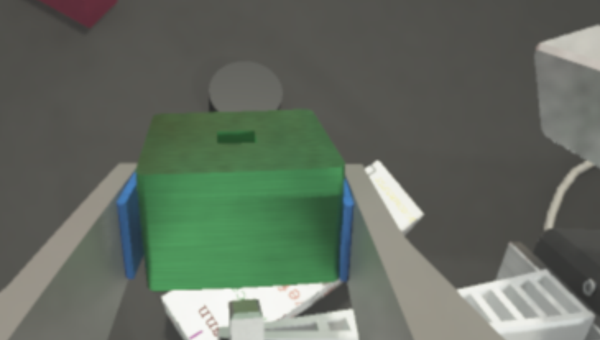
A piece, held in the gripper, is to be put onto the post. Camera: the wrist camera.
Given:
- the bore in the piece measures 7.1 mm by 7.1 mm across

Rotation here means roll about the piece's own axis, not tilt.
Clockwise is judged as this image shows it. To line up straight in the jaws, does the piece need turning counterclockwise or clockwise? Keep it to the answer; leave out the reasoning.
Clockwise
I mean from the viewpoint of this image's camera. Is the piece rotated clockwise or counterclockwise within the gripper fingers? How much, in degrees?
Counterclockwise, 6 deg
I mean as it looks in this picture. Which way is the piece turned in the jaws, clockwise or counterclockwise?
Counterclockwise
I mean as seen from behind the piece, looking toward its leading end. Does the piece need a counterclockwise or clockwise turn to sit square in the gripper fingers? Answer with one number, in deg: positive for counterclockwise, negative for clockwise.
-6
